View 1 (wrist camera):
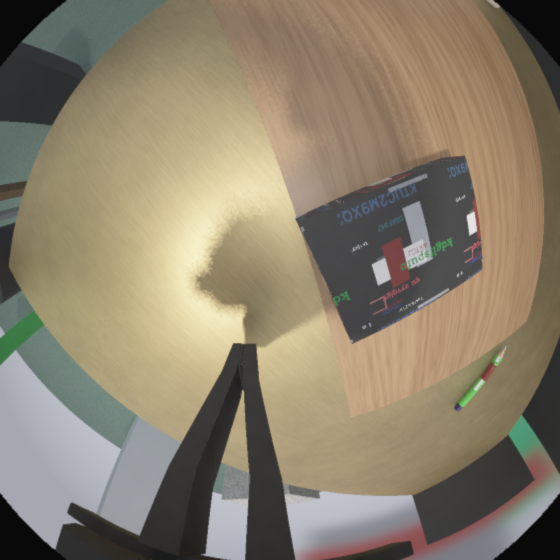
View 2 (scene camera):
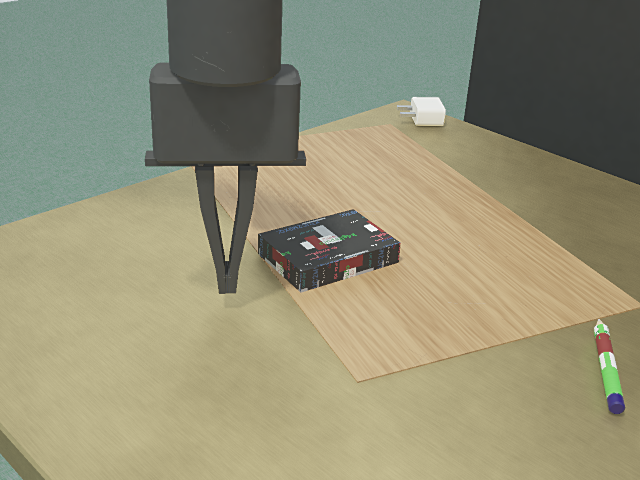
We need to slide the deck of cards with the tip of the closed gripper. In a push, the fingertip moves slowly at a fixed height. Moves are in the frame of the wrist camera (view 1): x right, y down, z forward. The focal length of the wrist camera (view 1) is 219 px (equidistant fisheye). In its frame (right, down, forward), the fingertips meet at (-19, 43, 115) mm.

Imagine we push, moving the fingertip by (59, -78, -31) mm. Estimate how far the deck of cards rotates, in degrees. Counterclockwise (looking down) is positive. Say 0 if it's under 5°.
-35

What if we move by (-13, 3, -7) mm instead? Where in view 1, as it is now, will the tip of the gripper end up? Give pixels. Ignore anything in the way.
(220, 365)

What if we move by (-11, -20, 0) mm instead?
(225, 322)

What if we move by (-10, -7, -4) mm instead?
(225, 347)
